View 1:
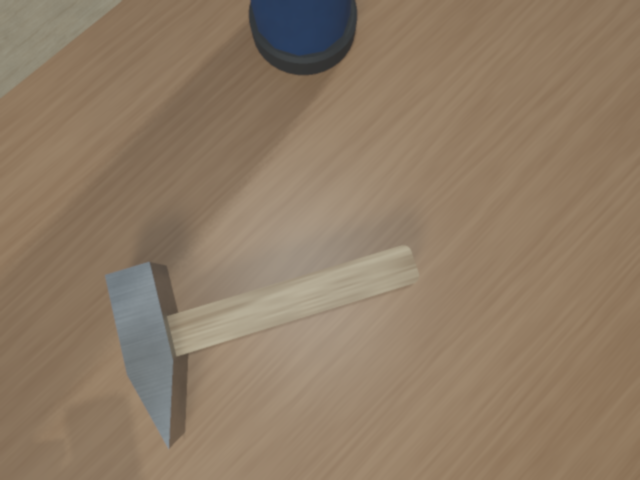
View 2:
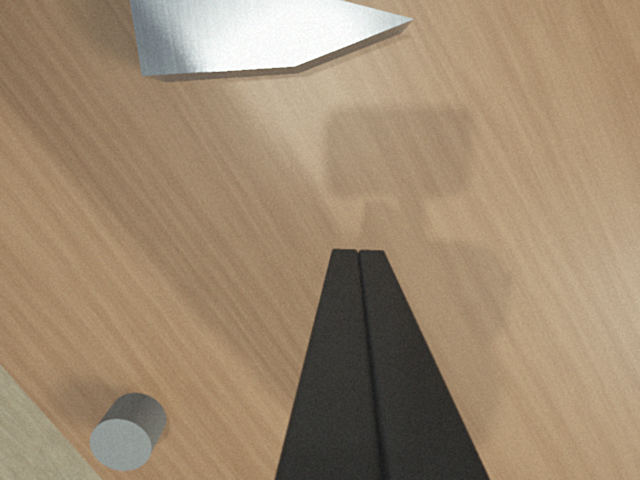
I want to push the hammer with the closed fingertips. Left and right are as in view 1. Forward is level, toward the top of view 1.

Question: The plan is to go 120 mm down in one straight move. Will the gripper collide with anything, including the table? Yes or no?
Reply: No
